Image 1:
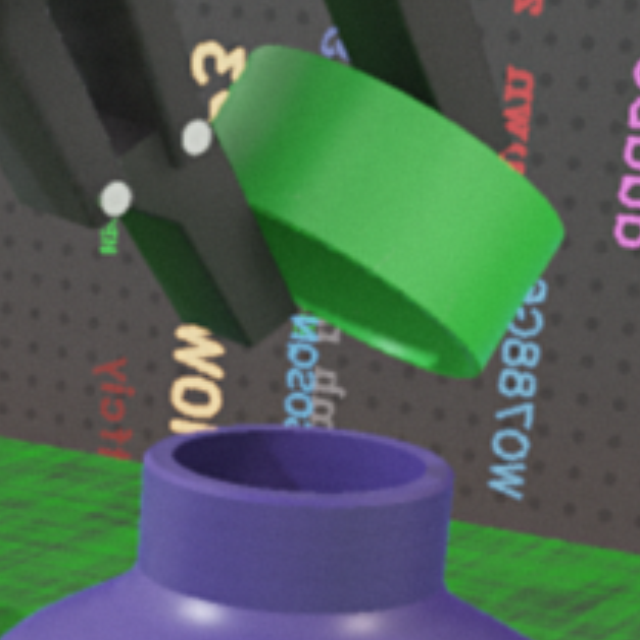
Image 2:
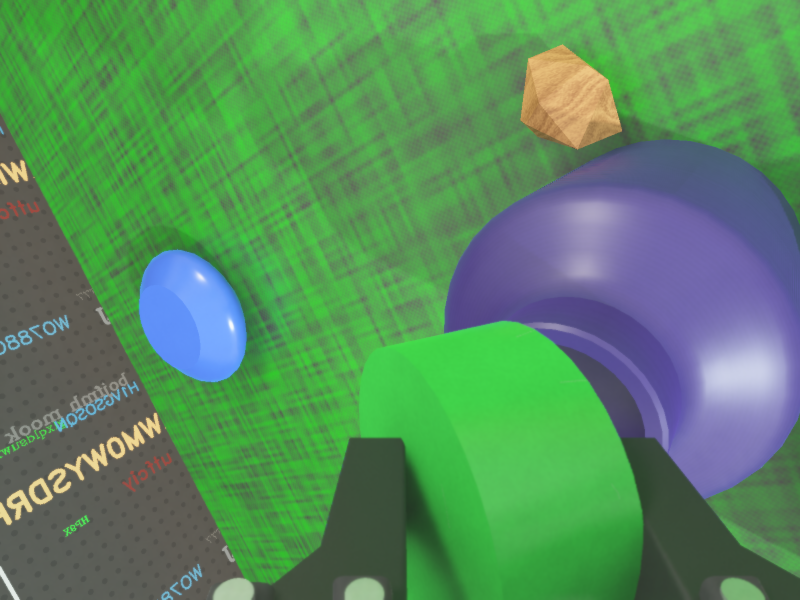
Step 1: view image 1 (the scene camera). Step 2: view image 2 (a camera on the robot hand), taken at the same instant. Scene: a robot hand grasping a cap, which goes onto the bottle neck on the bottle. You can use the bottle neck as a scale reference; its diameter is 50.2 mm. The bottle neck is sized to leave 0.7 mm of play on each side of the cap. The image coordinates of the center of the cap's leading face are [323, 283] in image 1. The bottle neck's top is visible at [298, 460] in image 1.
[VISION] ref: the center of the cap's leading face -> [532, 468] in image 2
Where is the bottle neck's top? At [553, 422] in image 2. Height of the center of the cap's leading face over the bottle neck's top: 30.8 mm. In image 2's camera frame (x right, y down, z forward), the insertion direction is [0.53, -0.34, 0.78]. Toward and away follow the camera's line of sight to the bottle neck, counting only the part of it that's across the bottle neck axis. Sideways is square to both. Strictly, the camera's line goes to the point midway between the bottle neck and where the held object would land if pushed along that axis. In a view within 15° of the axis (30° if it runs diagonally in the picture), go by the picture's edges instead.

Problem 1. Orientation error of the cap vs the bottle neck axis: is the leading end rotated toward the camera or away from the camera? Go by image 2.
Toward

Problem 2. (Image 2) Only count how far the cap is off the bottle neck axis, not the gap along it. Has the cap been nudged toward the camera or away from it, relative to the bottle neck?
Toward it

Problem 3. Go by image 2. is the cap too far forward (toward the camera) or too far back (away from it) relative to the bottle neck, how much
too far forward, 12 mm

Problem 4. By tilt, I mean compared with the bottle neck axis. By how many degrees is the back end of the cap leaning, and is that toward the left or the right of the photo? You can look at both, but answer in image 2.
32°, toward the left.

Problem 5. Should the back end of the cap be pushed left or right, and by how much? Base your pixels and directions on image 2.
Right, 32°

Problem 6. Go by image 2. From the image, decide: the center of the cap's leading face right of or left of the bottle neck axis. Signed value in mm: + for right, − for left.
1

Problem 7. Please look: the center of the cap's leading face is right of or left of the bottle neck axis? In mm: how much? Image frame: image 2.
Right, 1 mm
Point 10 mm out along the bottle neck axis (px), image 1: [303, 399]
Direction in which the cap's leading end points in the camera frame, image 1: [-0.52, 0.85, 0.07]
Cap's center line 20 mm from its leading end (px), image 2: [435, 500]
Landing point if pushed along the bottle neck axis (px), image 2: [580, 391]
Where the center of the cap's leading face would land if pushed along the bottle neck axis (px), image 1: [306, 478]

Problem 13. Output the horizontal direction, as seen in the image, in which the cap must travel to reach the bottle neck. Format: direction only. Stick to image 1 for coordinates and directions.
left
